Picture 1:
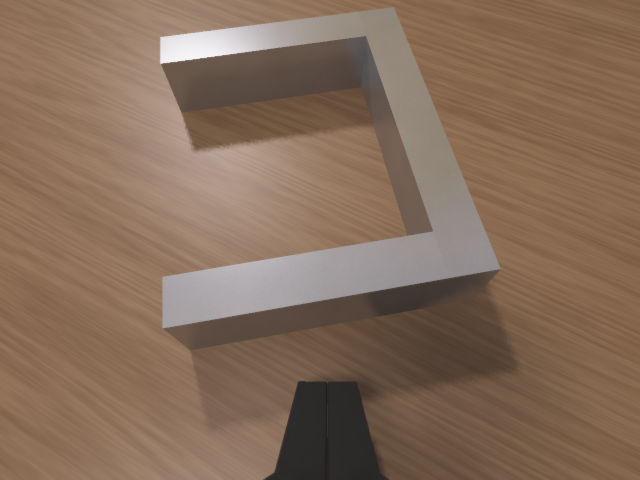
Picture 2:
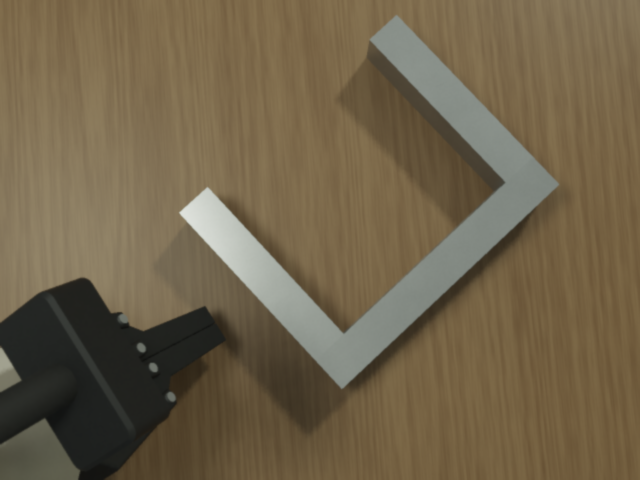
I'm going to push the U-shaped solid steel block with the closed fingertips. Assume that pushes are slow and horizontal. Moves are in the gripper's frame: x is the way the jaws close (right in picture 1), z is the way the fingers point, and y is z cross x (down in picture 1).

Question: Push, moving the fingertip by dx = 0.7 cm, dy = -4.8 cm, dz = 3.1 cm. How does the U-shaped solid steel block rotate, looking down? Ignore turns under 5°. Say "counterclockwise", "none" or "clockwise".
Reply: none

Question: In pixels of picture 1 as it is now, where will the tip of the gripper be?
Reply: (346, 259)

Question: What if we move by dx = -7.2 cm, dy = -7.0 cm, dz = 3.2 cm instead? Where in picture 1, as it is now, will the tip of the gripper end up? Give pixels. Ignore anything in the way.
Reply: (149, 203)
